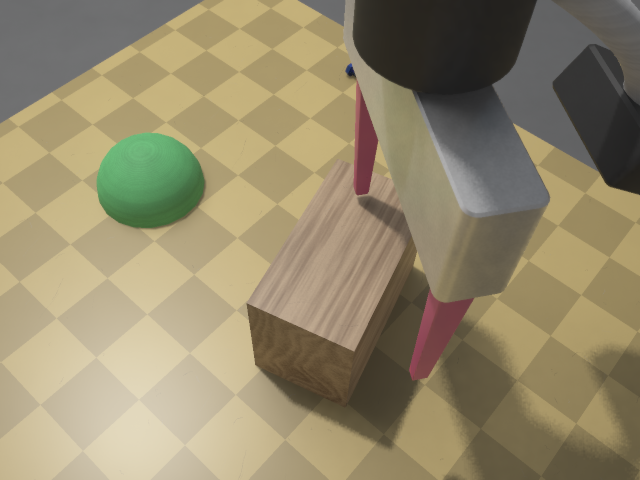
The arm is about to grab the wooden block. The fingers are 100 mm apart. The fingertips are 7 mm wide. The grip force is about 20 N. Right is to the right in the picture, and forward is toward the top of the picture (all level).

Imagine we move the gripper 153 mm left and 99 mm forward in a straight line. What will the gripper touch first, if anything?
Nothing
